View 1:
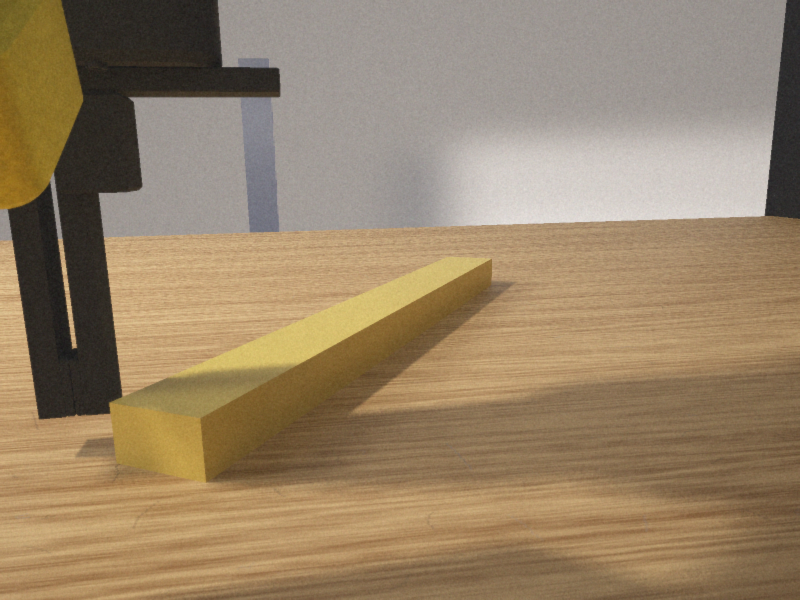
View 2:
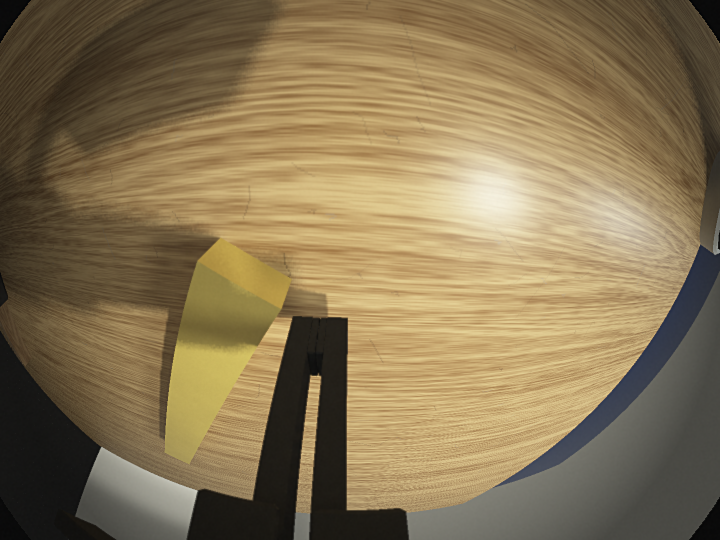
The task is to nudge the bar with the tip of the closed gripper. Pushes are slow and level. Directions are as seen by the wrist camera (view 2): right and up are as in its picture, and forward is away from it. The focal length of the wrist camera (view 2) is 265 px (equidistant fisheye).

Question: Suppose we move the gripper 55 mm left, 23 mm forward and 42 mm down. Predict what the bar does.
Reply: It slides along with almost no turn.

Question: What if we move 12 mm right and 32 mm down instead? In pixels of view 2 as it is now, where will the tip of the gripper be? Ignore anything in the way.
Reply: (355, 410)

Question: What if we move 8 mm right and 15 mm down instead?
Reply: (343, 371)

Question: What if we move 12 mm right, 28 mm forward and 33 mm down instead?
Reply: (355, 382)

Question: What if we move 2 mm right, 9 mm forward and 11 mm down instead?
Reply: (329, 352)
